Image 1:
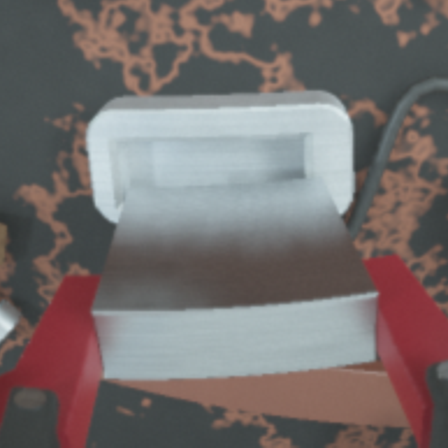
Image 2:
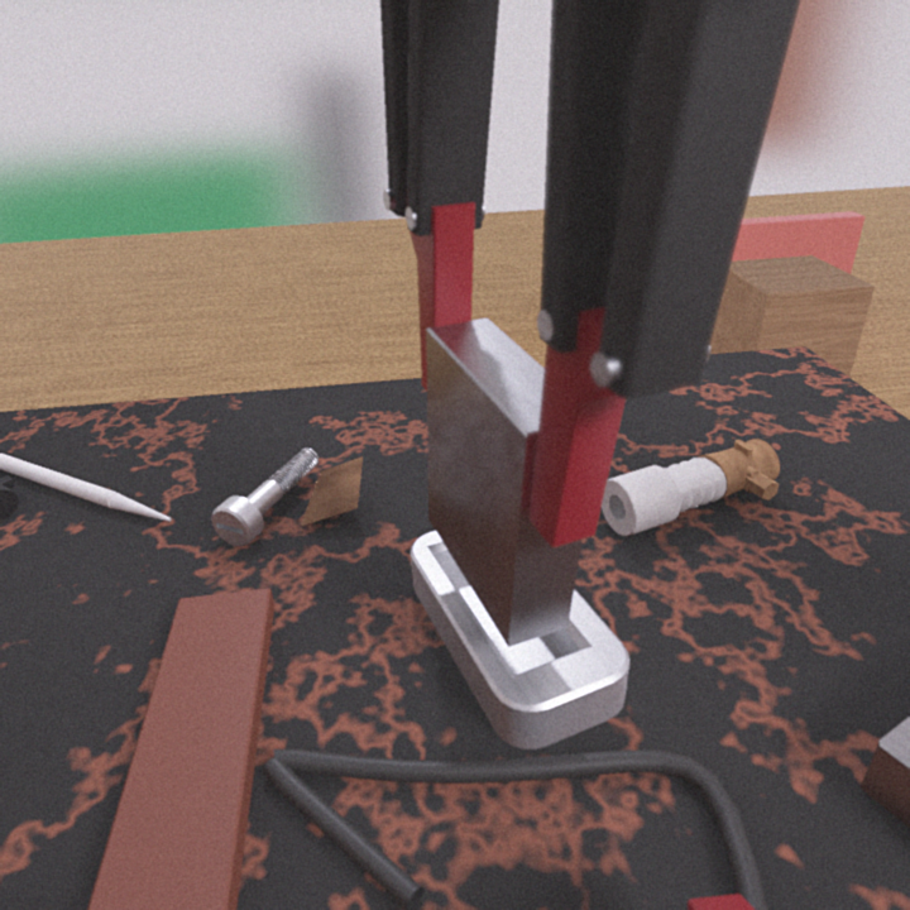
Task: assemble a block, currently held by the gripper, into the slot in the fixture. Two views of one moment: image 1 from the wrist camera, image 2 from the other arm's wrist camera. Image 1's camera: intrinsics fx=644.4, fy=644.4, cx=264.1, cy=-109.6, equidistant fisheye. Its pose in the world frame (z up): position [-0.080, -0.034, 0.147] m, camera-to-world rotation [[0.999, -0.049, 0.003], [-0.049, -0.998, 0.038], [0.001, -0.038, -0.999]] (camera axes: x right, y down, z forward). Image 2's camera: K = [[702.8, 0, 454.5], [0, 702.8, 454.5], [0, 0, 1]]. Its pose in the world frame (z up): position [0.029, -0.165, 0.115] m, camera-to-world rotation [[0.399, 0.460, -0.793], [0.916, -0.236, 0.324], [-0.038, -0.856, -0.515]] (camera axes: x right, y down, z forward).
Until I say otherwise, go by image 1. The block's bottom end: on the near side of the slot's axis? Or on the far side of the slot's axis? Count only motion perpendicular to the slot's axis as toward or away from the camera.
far side

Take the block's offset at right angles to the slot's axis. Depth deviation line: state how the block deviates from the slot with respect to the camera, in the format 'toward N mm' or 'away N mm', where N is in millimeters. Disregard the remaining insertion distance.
away 3.8 mm

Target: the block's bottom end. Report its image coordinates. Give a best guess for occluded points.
[227, 211]

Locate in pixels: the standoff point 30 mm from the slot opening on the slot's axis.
[200, 226]

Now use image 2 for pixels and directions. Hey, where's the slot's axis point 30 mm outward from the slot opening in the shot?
[501, 498]

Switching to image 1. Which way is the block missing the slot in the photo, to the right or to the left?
It's missing it to the right.

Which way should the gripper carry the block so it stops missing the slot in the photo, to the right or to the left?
It should carry it to the left.

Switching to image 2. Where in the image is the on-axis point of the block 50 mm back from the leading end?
[503, 395]

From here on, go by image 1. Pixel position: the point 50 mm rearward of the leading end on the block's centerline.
[236, 324]

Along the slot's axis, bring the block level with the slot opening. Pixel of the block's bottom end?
[229, 190]

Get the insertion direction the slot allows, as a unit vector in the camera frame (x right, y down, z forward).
[0.00, 0.04, 1.00]

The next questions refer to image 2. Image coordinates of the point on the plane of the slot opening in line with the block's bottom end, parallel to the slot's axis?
[492, 607]

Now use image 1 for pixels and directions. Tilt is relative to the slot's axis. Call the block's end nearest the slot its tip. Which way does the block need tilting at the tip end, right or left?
Right

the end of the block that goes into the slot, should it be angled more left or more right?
right

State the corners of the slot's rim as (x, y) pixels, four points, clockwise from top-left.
[115, 144], [305, 139], [307, 201], [122, 204]

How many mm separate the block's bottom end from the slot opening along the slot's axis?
12.6 mm

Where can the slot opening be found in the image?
[211, 174]

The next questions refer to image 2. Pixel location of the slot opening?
[501, 591]

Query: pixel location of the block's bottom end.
[492, 570]

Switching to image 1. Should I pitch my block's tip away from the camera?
No.

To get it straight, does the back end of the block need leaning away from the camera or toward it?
Away from the camera

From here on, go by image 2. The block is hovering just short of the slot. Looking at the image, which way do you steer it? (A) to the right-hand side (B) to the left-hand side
A

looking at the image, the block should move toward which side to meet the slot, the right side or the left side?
the right side
